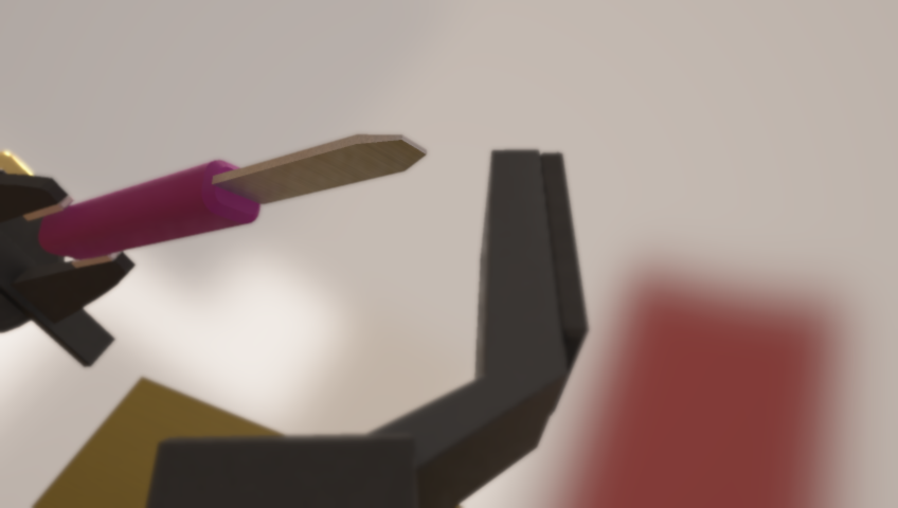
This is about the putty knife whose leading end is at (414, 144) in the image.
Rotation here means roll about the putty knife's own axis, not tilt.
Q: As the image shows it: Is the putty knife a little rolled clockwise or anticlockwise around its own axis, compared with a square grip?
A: Anticlockwise
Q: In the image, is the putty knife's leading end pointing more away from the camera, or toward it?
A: Toward
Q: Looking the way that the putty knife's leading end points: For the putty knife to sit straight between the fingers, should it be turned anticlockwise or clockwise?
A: Anticlockwise
